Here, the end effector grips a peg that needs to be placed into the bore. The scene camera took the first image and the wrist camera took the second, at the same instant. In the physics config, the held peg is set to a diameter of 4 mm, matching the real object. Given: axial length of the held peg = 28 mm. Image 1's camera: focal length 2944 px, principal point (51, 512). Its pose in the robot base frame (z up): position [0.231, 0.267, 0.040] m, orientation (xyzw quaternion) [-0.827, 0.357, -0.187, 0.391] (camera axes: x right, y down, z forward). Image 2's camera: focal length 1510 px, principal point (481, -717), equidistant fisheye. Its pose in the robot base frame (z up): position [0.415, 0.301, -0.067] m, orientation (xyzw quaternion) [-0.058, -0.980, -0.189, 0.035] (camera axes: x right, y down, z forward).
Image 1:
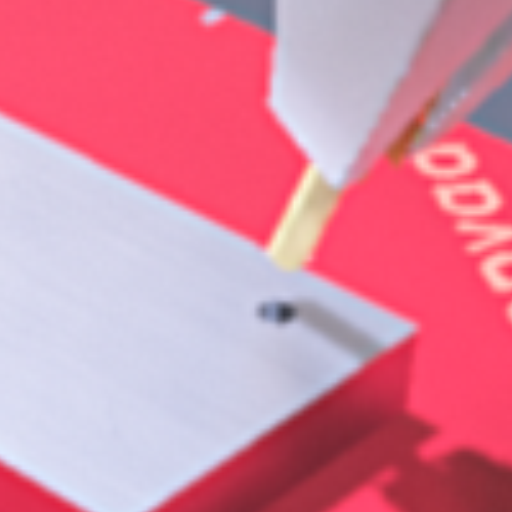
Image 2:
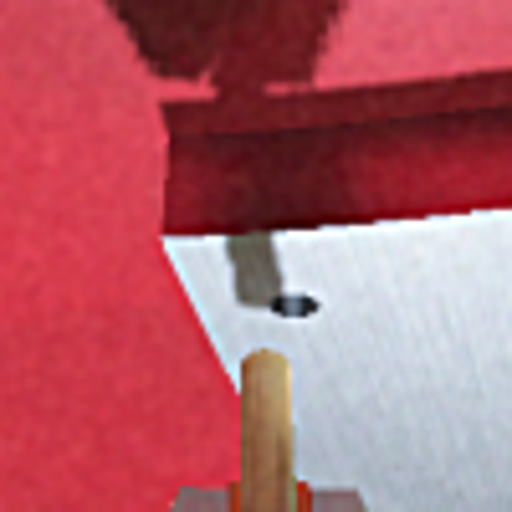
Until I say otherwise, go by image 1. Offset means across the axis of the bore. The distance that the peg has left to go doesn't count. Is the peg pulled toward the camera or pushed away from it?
pushed
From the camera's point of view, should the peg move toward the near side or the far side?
Toward the near side.
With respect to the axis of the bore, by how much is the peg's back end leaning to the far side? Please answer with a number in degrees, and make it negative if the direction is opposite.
-17
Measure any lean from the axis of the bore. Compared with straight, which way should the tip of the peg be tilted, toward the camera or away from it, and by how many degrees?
Toward the camera, 17°
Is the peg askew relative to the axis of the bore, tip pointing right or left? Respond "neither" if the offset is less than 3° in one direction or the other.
Left
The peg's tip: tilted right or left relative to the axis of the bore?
Left
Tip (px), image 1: (287, 255)
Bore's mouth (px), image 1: (277, 312)
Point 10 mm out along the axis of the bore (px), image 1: (284, 231)
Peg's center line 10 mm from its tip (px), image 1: (318, 196)
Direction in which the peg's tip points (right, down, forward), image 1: [-0.24, 0.52, 0.82]
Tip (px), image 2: (265, 366)
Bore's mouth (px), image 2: (293, 305)
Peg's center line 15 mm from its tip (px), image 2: (268, 486)
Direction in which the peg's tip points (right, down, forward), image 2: [-0.13, 0.02, 0.99]
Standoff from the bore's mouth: 5.3 mm
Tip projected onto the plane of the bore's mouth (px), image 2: (265, 314)
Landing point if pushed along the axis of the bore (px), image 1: (283, 297)
